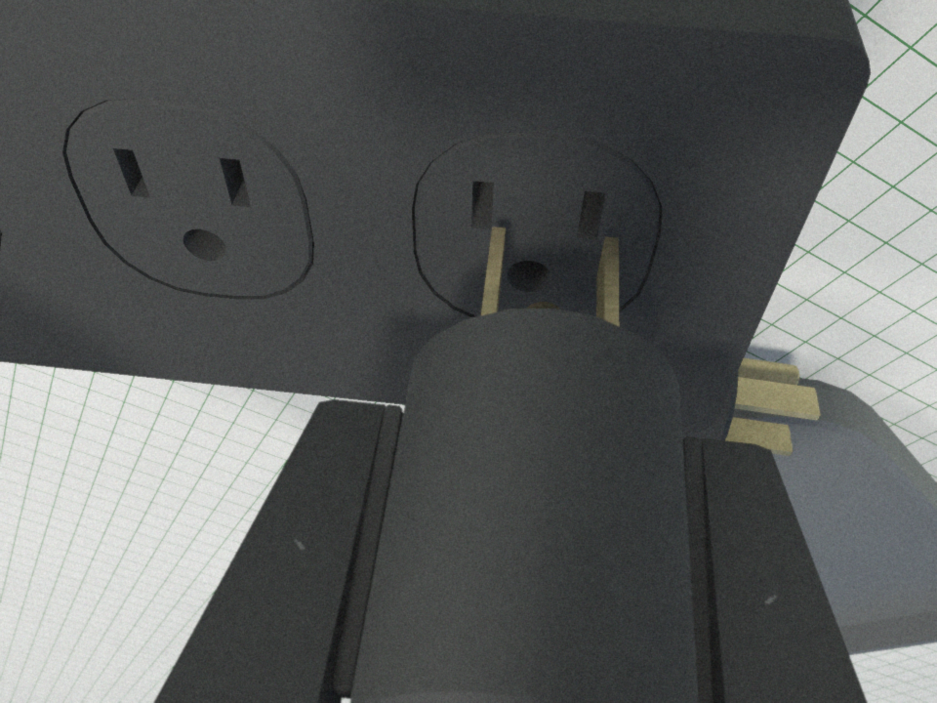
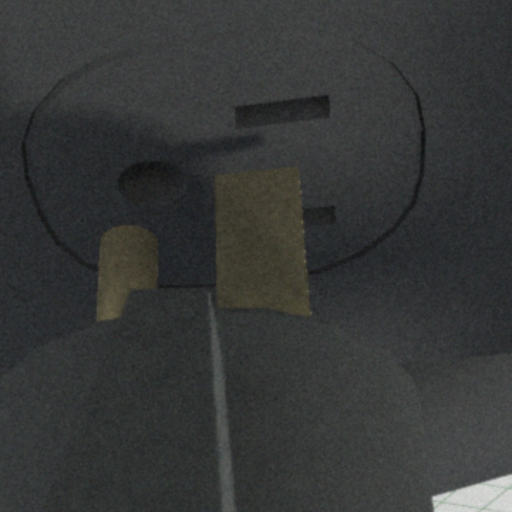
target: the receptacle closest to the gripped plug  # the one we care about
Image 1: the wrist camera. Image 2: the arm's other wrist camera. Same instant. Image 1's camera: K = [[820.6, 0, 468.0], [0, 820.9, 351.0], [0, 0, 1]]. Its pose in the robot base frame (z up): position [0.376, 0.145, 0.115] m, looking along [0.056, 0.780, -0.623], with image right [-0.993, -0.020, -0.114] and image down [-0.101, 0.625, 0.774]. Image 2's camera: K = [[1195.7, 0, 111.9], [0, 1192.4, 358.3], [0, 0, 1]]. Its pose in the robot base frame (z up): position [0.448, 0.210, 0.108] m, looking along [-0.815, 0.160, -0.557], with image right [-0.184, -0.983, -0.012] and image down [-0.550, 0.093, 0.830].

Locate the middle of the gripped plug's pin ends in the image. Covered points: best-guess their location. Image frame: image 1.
(548, 279)
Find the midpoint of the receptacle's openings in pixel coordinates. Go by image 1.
(532, 243)
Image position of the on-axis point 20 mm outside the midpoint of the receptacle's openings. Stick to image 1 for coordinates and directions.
(520, 373)
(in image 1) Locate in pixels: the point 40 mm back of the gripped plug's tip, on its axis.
(527, 602)
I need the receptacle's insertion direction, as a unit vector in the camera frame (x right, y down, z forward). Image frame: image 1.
[0.11, -0.77, 0.62]
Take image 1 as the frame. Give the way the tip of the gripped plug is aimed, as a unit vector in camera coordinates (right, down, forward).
[0.11, -0.79, 0.61]
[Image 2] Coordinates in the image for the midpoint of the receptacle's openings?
(223, 176)
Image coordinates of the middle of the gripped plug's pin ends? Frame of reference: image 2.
(200, 232)
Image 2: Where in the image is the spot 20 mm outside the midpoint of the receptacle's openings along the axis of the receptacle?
(234, 383)
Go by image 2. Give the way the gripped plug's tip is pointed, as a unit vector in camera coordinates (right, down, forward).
[0.03, -0.84, 0.55]
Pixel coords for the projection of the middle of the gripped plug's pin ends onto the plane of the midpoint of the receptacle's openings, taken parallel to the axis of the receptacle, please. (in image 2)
(199, 198)
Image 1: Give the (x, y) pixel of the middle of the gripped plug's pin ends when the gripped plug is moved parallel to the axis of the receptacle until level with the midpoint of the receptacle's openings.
(549, 258)
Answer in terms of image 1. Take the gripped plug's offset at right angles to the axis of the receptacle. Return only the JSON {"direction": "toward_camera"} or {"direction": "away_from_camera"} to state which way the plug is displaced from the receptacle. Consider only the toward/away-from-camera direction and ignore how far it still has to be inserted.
{"direction": "away_from_camera"}
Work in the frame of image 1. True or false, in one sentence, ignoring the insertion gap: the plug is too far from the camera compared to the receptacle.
True, it is too far from the camera.
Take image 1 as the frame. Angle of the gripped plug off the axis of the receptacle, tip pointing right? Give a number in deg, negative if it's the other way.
-0.4
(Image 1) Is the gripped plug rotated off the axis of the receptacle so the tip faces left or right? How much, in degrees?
Left, 0.4°
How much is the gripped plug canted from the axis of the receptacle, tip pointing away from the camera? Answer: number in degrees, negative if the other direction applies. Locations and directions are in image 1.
-1.2
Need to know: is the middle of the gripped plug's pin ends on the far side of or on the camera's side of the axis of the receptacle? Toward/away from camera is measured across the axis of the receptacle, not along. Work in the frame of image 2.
Far side
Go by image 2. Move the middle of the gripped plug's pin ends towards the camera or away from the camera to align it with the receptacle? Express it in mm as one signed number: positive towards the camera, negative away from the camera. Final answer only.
2.5
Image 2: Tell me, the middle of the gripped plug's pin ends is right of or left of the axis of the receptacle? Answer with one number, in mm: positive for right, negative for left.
-2.1
